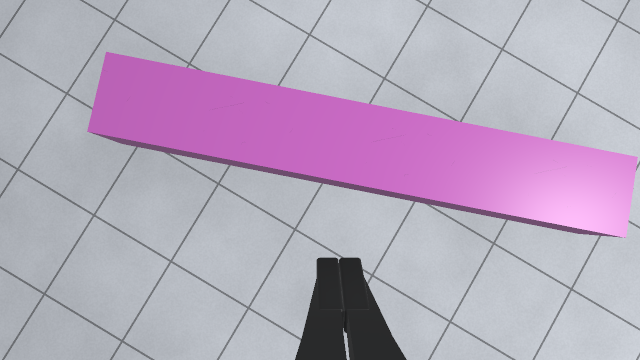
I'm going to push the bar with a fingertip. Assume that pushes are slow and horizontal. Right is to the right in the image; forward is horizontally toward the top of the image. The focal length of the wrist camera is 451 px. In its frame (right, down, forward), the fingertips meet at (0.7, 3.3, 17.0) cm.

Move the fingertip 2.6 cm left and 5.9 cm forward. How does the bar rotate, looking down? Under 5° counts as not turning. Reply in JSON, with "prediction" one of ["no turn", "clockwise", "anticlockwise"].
{"prediction": "clockwise"}

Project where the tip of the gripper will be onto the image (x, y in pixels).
(271, 113)

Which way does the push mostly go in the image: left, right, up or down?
up
